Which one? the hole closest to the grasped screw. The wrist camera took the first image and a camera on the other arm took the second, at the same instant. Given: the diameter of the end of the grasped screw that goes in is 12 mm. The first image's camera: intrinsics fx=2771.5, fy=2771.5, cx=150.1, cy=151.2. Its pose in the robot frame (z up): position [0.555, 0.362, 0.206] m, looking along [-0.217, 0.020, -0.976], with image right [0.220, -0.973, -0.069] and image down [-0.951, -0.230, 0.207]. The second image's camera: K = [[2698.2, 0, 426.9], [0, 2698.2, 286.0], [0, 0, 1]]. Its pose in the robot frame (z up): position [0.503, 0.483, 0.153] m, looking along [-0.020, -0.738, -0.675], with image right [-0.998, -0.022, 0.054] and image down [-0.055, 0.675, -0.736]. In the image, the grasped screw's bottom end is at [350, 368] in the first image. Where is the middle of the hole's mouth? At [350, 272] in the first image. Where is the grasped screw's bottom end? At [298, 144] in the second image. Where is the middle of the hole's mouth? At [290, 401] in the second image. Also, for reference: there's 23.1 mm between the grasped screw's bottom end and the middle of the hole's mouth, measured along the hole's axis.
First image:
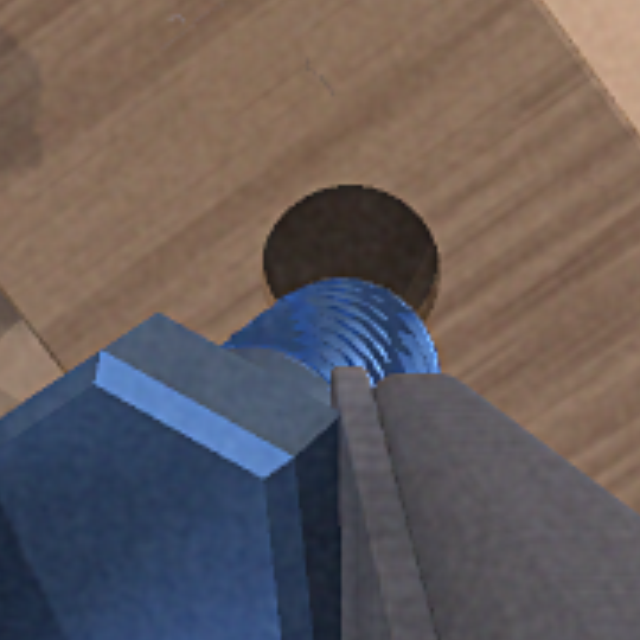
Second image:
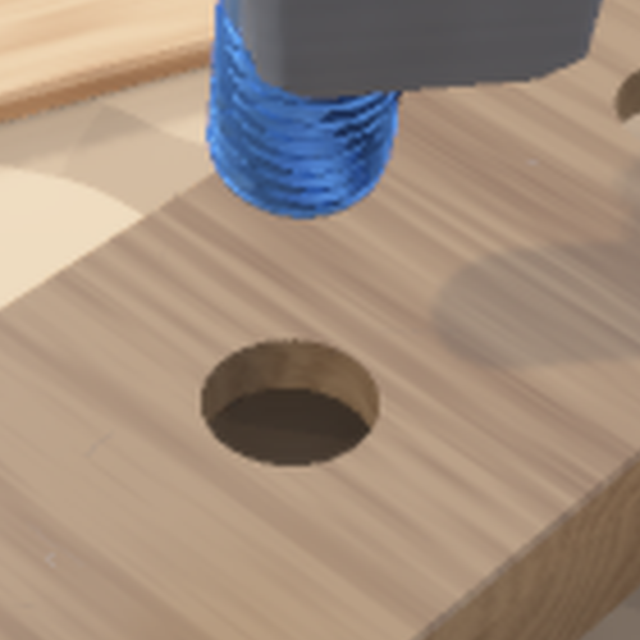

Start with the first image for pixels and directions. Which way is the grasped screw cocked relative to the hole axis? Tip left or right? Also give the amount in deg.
17.8° right

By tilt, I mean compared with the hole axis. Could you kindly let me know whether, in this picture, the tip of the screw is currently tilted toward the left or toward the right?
The tip is tilted toward the right.
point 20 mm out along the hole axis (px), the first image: [350, 353]
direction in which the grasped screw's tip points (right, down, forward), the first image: [0.37, -0.19, 0.91]
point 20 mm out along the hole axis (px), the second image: [296, 181]
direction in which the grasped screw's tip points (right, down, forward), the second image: [-0.11, 0.50, 0.86]
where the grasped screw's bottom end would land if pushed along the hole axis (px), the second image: [291, 401]
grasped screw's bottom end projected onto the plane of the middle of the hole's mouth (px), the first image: [350, 273]

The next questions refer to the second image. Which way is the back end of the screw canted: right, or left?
It's canted right.

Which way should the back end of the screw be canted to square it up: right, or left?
It should be canted left.
